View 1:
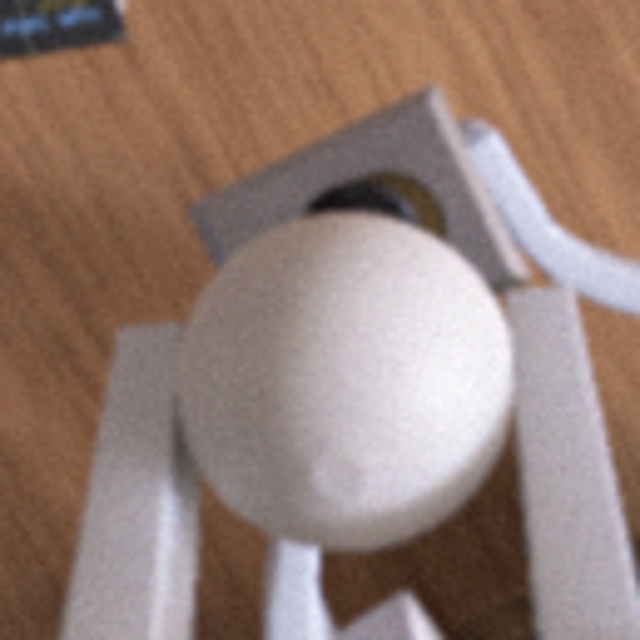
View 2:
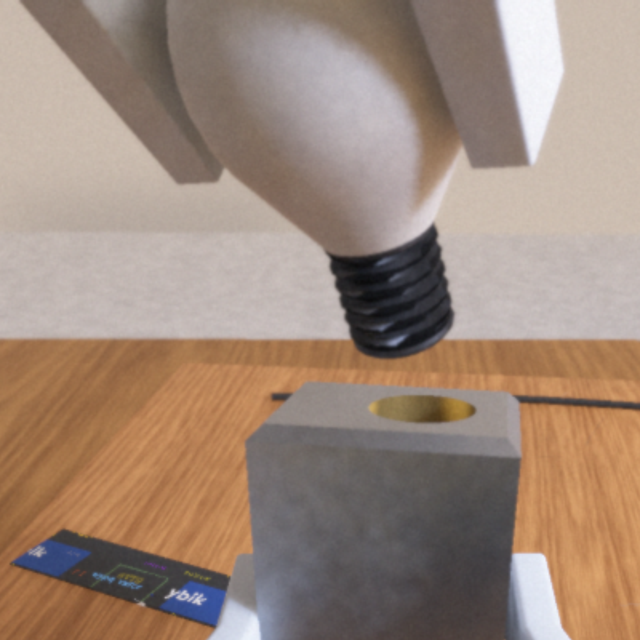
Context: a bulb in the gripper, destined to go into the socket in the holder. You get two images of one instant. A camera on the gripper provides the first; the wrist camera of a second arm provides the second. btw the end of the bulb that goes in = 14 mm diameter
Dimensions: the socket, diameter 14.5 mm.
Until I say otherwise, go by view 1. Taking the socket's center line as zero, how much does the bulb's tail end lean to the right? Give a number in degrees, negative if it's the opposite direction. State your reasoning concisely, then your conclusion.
Leading end at [358, 234]
30 mm back along its center line: [347, 369]
If it were straight, that would be at [349, 234]
The difference has a component of 3.7 px to the left
At about 10.63 px/mm, that's 3.7 / 10.63 = 0.3 mm
Its tail end leans asin(0.3 / 30) = 1° that way, so its leading end points to the right
So: -1
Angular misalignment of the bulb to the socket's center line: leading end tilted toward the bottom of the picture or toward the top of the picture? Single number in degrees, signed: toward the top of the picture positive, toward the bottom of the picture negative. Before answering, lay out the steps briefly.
Leading end at [358, 234]
30 mm back along its center line: [347, 369]
If it were straight, that would be at [349, 234]
The difference has a component of 135.7 px toward the bottom of the picture
At about 10.62 px/mm, that's 135.7 / 10.62 = 12.8 mm
Its tail end leans asin(12.8 / 30) = 25° that way, so its leading end points toward the top of the picture
So: 25
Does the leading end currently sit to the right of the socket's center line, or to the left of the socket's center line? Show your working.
Leading end at [358, 234], socket at [386, 231]
Gap along the axis ≈ 9.8 mm
Pushed straight in, it lands at [361, 234]
Its miss has a component of 25.7 px to the left
Scale that way ≈ 8.32 px/mm
Offset = 25.7 / 8.32 = 3.1 mm
So: left
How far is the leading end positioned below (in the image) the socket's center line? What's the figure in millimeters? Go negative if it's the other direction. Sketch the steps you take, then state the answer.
Leading end at [358, 234], socket at [386, 231]
Gap along the axis ≈ 9.8 mm
Pushed straight in, it lands at [361, 234]
Its miss has a component of 2.6 px toward the bottom of the picture
Scale that way ≈ 8.33 px/mm
Offset = 2.6 / 8.33 = 0.3 mm
So: 0.3
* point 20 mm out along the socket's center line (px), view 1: [385, 231]
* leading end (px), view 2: [403, 330]
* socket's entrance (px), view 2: [422, 408]
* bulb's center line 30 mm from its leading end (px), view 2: [338, 72]
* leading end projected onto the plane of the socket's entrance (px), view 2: [402, 405]
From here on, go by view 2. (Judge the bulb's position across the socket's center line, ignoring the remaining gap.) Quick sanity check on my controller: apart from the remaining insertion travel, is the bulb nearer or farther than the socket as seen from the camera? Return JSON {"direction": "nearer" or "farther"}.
{"direction": "farther"}
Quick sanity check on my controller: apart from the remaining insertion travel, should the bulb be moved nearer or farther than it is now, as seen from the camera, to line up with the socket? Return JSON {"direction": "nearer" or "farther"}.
{"direction": "nearer"}
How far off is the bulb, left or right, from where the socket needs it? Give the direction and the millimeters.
2.8 mm left
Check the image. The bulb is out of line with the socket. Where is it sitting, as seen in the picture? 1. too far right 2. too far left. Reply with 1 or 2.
2
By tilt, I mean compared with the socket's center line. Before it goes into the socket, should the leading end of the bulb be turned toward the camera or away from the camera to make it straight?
toward
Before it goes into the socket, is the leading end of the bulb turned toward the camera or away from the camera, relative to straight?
away
